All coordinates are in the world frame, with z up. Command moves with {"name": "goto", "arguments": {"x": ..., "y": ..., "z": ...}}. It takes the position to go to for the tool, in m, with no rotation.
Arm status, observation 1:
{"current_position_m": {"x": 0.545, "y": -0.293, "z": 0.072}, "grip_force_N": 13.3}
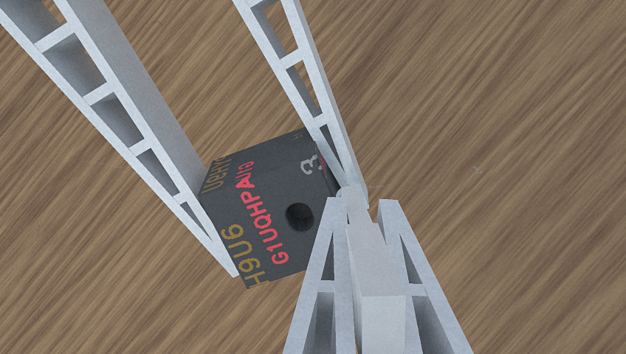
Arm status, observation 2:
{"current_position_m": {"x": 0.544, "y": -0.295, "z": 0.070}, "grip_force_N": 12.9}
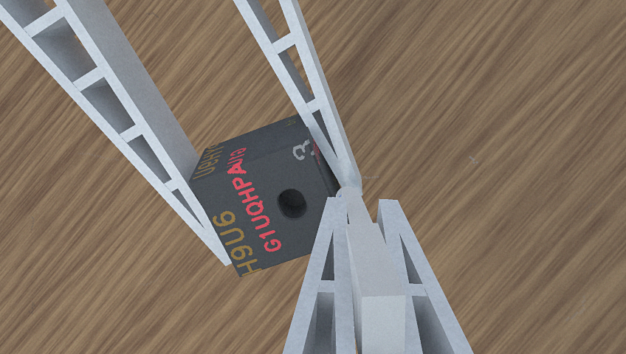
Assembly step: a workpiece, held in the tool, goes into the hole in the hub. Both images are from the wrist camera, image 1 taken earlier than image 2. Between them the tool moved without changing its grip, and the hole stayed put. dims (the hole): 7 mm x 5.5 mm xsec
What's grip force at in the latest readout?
12.9 N
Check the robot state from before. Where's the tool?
{"x": 0.544, "y": -0.295, "z": 0.070}
